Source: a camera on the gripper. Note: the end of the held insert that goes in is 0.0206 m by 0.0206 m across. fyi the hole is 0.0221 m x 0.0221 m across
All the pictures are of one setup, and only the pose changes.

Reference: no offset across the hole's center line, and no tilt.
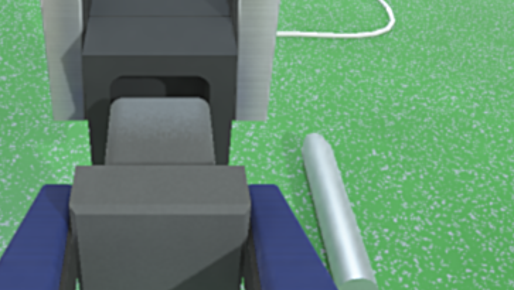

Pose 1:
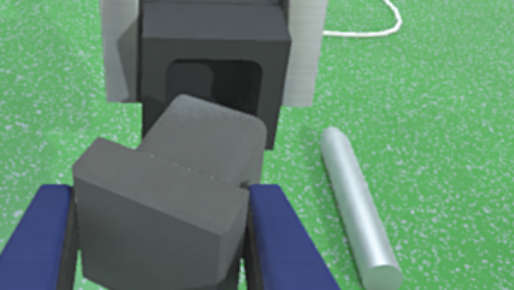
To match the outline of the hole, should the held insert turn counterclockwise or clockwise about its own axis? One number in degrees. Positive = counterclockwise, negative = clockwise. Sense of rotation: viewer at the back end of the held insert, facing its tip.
-2
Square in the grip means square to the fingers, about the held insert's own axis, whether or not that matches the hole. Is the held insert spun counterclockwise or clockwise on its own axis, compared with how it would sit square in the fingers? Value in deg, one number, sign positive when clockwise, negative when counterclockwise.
0
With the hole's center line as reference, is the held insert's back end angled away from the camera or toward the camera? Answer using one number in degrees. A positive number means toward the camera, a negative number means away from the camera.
5
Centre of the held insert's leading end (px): x=217, y=143
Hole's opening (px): x=212, y=97
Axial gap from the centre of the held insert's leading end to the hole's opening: 0.0149 m

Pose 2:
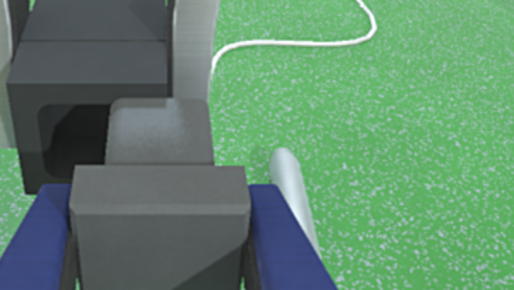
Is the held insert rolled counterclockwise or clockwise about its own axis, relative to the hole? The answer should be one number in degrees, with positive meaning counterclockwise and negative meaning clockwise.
0
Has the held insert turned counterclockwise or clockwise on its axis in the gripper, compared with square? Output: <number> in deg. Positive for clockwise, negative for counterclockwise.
0
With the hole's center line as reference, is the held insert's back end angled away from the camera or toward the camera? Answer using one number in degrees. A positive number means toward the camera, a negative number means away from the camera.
0
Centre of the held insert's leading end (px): x=160, y=135
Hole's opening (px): x=91, y=142
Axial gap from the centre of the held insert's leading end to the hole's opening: 0.0002 m

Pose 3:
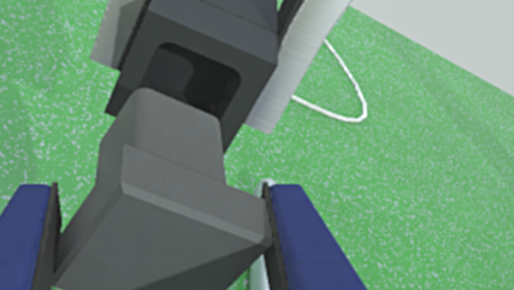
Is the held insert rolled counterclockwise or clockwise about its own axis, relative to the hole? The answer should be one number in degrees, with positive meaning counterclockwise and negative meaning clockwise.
-8
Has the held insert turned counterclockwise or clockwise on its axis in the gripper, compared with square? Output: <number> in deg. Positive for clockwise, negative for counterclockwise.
29
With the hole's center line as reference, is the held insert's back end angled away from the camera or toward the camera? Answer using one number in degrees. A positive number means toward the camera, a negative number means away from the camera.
-2
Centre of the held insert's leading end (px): x=158, y=135
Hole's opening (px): x=186, y=90
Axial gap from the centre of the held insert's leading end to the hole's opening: 0.0200 m

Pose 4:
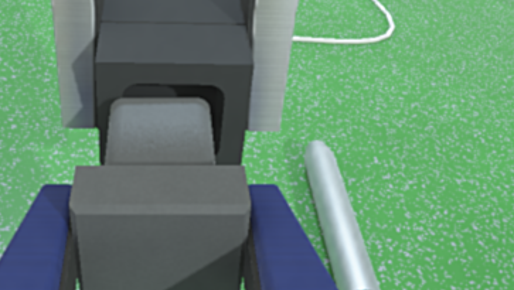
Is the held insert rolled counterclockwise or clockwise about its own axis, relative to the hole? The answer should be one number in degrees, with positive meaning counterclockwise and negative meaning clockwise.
1
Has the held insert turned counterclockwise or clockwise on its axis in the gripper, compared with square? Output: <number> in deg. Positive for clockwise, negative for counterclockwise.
0
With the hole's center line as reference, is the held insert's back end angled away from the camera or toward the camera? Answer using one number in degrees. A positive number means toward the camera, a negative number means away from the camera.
0
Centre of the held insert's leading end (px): x=160, y=135
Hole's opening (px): x=172, y=123
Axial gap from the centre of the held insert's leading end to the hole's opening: 0.0036 m
